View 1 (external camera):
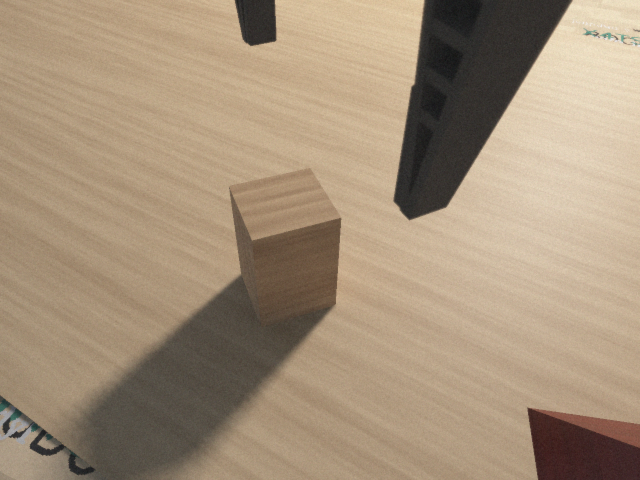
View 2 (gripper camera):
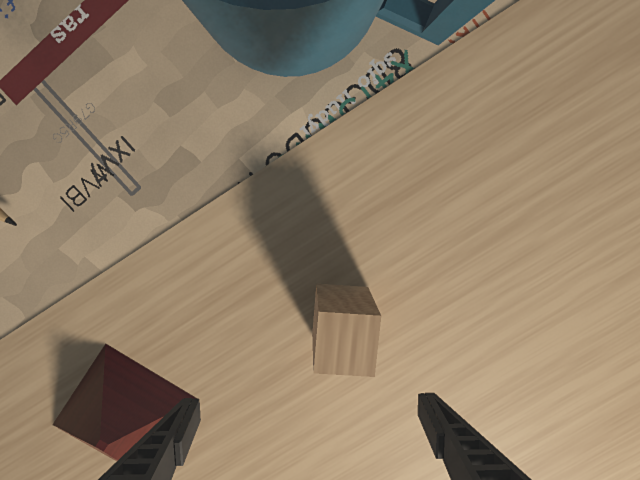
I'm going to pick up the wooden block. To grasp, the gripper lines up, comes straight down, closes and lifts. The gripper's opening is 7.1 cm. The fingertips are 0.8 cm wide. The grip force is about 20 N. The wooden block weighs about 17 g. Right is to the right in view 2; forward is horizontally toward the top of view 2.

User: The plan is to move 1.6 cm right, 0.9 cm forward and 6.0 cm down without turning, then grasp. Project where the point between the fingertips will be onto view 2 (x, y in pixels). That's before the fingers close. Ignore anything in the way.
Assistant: (343, 316)

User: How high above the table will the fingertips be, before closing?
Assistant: 2.0 cm

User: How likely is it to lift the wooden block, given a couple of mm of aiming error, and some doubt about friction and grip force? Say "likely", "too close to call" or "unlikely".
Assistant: likely
